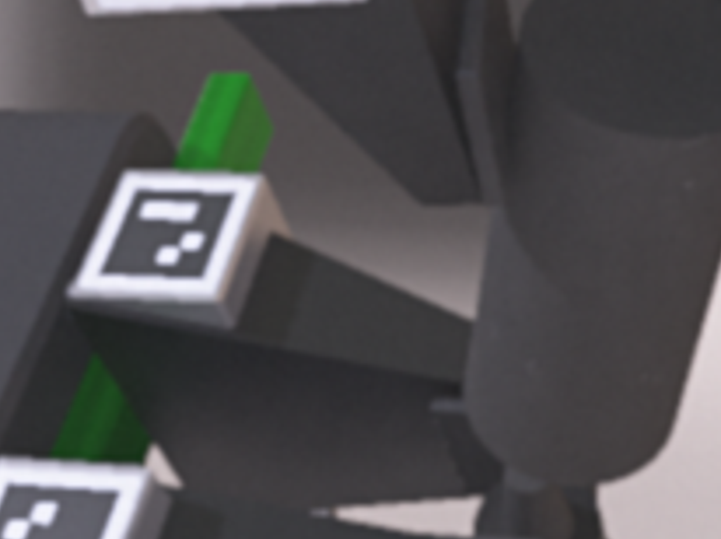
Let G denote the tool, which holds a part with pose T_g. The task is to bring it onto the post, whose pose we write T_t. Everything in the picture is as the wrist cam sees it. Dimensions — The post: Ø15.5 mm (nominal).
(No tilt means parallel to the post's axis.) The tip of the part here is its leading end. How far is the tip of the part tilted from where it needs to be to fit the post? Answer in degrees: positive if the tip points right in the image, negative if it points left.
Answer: -12°
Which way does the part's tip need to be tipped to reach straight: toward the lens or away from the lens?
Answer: Away from the lens, by 3°.
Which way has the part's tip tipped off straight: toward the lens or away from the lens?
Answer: Toward the lens, by 3°.
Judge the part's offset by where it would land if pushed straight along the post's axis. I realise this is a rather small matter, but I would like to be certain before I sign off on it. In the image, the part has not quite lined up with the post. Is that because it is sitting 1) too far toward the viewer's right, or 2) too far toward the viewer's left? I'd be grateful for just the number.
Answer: 1
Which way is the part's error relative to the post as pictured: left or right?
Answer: Right
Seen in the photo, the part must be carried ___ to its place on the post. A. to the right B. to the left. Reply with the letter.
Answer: B
